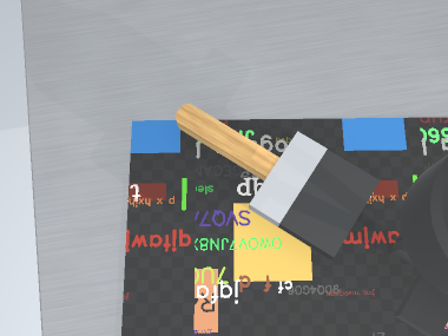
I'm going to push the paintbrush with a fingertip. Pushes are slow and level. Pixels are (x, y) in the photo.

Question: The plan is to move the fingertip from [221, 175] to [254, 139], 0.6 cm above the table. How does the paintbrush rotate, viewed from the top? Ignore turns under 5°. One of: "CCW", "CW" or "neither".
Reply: CW
